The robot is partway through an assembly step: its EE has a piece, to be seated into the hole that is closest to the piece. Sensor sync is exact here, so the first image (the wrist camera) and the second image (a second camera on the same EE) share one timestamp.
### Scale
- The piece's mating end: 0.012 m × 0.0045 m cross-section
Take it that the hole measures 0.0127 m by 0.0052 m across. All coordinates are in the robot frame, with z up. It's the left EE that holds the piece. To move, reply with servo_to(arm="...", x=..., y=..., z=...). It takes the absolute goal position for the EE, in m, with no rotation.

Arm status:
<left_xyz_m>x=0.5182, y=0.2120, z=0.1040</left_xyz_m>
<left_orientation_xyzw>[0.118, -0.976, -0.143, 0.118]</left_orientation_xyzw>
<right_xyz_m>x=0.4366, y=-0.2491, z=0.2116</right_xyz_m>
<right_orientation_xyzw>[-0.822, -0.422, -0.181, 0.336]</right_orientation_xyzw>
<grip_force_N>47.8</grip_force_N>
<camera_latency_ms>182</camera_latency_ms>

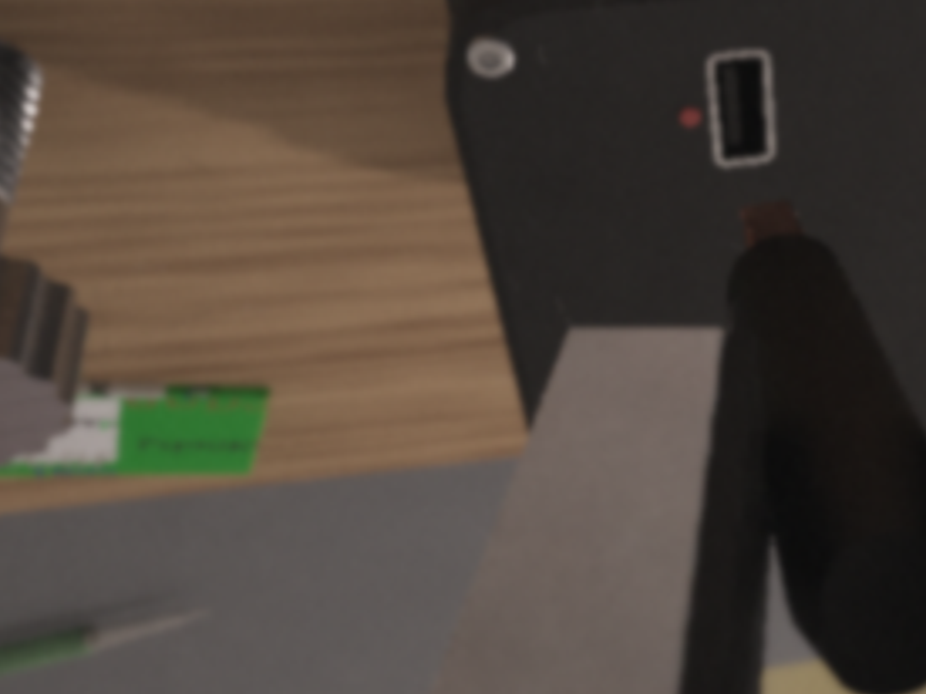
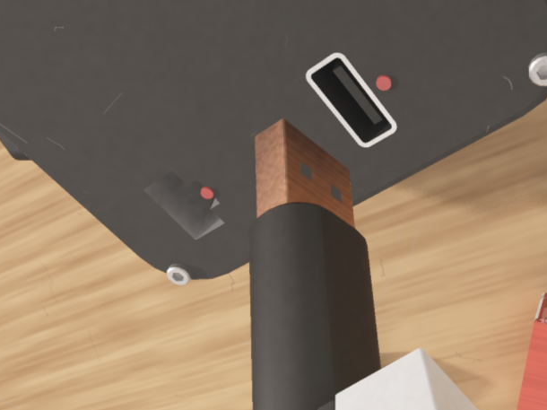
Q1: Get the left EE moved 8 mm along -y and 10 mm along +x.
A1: servo_to(arm="left", x=0.5282, y=0.2040, z=0.1040)
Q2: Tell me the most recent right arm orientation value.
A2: [-0.822, -0.422, -0.181, 0.336]
